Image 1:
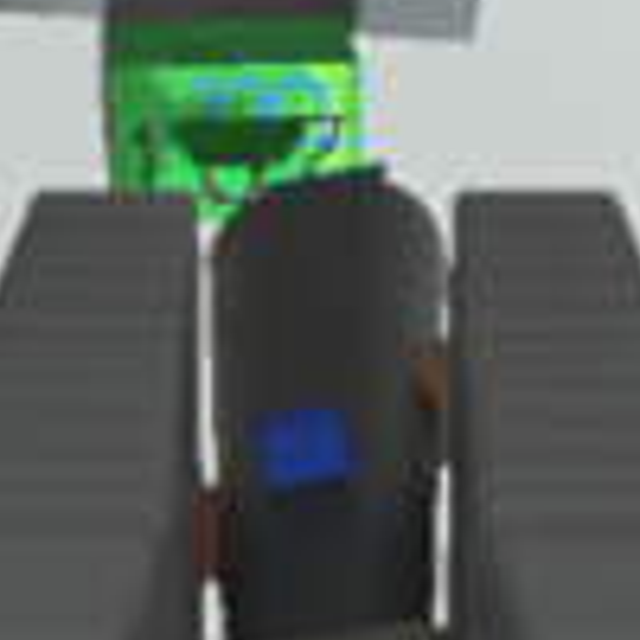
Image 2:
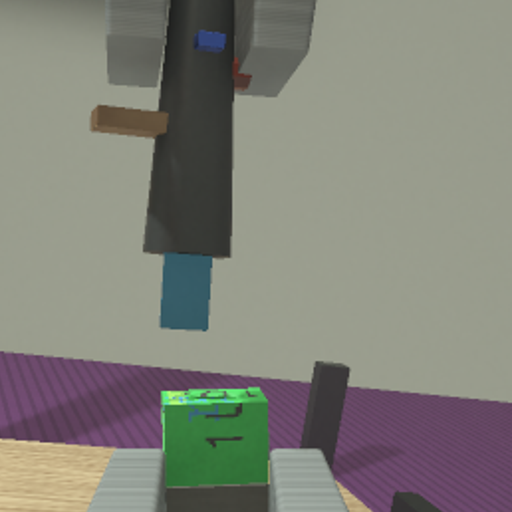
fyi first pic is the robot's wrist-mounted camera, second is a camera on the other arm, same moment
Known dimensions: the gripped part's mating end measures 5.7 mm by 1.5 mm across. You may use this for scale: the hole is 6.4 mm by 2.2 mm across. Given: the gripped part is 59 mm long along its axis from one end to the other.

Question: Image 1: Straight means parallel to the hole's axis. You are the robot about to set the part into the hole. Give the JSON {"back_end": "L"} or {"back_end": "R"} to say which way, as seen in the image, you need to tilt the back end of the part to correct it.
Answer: {"back_end": "R"}

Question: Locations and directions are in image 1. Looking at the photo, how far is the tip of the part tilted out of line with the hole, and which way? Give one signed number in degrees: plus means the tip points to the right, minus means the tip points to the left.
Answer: 7°

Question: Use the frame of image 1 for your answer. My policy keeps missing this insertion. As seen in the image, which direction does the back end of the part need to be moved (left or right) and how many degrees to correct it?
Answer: Right, 7 degrees

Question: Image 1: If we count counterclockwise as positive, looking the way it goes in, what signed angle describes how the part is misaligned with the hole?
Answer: 12°

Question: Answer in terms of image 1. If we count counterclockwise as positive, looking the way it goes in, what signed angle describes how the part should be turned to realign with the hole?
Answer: -12°

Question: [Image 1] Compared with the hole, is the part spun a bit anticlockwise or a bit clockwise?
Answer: anticlockwise

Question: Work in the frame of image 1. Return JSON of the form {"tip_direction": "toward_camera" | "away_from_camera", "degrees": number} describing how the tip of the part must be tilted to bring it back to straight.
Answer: {"tip_direction": "away_from_camera", "degrees": 6}

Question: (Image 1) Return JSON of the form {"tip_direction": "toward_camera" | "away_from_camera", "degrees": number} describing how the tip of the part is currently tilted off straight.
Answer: {"tip_direction": "toward_camera", "degrees": 6}

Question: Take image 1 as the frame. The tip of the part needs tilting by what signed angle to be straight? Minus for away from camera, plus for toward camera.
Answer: -6°

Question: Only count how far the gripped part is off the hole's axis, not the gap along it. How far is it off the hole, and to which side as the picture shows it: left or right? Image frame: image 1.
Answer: 3.3 mm to the right

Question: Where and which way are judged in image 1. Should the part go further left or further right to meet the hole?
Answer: left
